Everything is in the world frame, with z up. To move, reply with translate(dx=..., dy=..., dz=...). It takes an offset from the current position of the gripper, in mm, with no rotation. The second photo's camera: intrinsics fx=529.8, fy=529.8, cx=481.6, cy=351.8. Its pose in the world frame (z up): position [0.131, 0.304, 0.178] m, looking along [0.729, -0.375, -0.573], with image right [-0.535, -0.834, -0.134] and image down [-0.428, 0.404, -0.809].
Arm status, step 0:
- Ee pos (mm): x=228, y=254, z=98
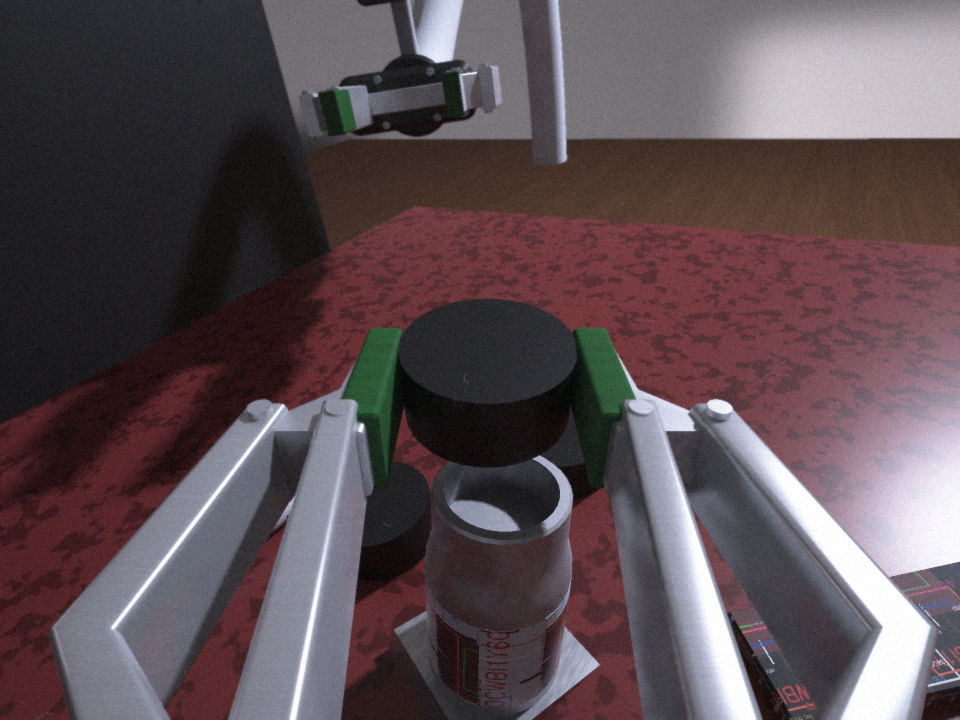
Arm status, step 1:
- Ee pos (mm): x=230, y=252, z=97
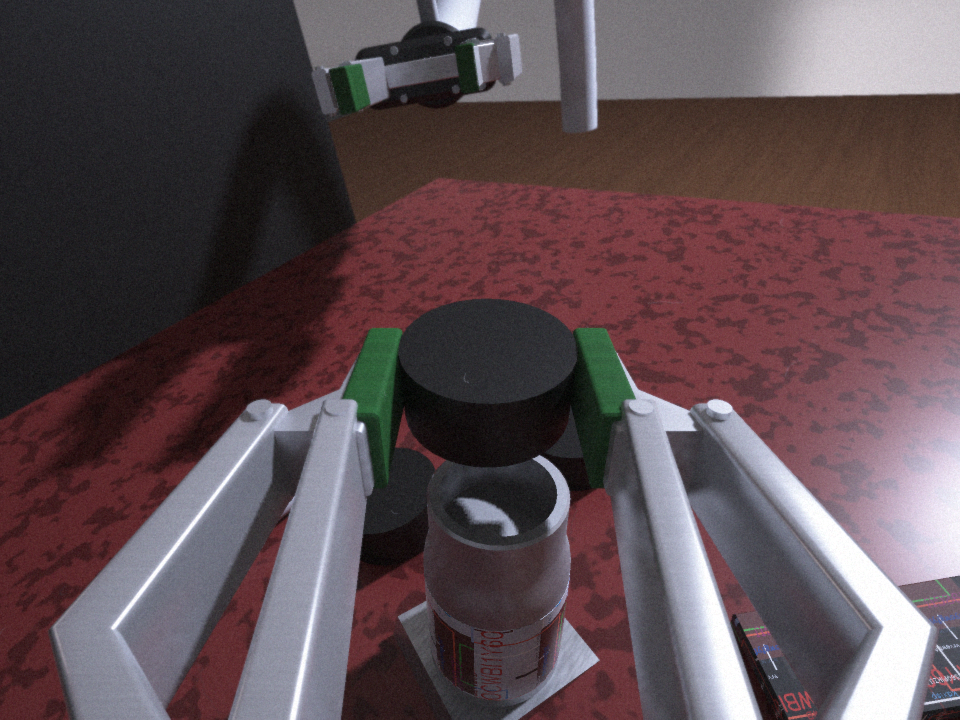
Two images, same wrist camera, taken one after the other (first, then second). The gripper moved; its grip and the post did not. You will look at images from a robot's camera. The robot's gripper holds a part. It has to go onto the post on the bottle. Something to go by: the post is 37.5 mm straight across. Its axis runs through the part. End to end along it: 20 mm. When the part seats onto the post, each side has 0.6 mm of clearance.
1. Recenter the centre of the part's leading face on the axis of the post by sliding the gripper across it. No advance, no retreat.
translate(dx=-12, dy=4, dz=1)
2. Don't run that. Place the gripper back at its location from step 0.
translate(dx=-2, dy=2, dz=1)
